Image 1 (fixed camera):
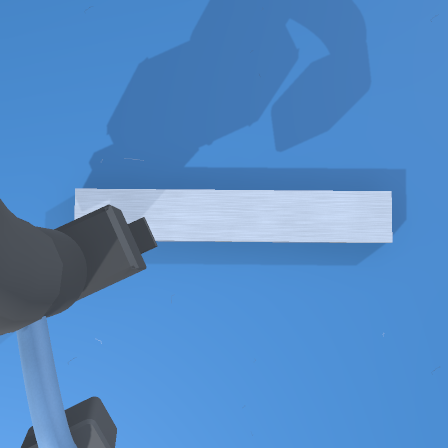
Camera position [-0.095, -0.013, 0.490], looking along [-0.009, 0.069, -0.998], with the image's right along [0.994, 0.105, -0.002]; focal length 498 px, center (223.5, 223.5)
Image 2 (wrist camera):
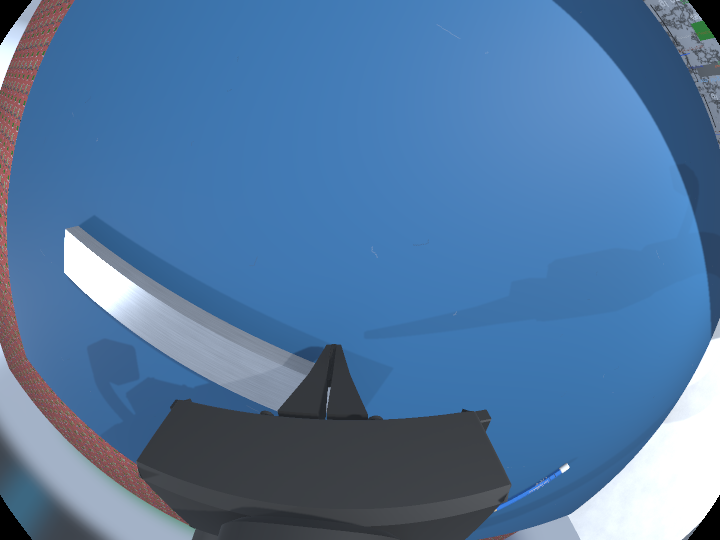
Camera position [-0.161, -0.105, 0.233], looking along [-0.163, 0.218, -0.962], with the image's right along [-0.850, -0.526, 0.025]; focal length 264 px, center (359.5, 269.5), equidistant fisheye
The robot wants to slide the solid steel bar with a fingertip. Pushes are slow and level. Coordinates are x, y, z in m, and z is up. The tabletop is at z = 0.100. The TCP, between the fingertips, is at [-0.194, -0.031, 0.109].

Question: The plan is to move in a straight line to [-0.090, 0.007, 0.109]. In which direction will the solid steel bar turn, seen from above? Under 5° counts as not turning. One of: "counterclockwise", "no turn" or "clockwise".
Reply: no turn

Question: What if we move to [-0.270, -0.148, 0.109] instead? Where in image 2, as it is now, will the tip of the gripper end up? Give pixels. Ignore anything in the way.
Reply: [549, 244]

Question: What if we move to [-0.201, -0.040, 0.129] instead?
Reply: [354, 363]

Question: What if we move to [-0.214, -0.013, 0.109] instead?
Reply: [350, 383]

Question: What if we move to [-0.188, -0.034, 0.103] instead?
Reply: [329, 334]

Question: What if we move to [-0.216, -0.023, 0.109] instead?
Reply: [360, 374]

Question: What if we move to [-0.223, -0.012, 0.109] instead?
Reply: [360, 390]
